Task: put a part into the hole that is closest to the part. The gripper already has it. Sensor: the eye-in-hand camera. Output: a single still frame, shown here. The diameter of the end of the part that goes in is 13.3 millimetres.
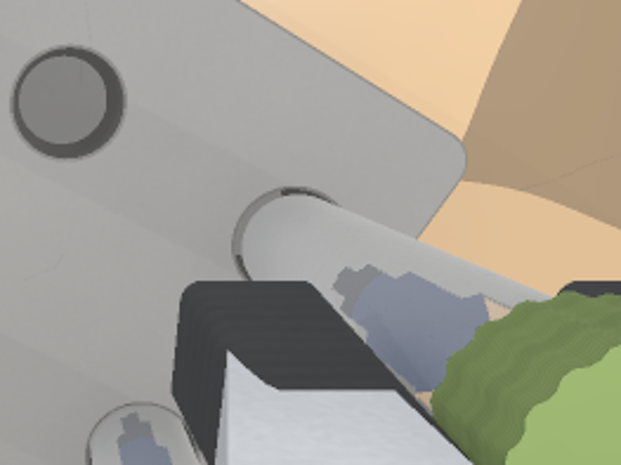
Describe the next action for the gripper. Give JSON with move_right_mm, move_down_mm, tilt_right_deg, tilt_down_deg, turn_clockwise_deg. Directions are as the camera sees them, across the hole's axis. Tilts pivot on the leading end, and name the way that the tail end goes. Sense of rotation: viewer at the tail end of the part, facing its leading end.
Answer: {"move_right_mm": 0.1, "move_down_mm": 0.1, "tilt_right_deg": 0, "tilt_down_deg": 0, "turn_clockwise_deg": 0}
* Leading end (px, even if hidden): (294, 246)
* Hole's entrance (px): (291, 244)
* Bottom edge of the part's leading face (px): (291, 292)

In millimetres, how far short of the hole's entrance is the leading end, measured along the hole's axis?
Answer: Can't tell exactly when looking along the axis: probably 0 to 15 mm. A look from the side would settle it.
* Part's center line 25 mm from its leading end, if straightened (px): (337, 273)
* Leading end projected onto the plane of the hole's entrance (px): (291, 244)
